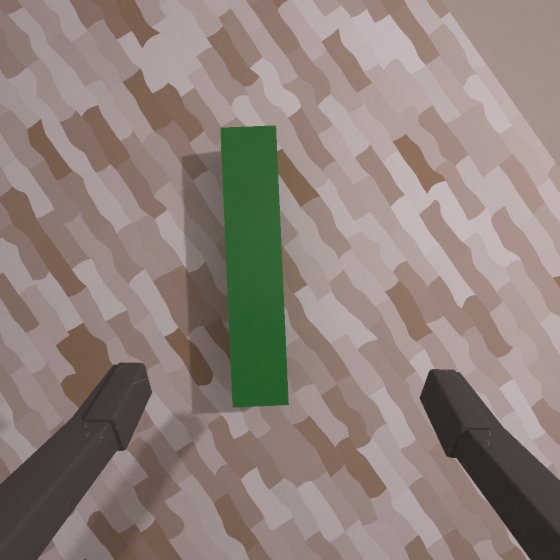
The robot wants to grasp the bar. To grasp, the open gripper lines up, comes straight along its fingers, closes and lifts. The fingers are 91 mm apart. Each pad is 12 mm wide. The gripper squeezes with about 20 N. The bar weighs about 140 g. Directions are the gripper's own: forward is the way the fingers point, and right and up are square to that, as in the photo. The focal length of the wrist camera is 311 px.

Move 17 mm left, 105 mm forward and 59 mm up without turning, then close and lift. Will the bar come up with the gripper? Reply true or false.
false

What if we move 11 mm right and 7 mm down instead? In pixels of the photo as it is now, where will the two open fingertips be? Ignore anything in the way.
(184, 392) and (450, 398)

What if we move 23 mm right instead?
(218, 378) and (492, 384)

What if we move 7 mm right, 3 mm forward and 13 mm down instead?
(179, 397) and (430, 402)

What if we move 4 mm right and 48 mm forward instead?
(195, 299) and (390, 303)

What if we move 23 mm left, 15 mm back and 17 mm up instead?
(28, 372) and (374, 380)

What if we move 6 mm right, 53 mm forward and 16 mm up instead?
(200, 264) and (399, 269)

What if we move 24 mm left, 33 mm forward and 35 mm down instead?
(138, 376) and (328, 380)
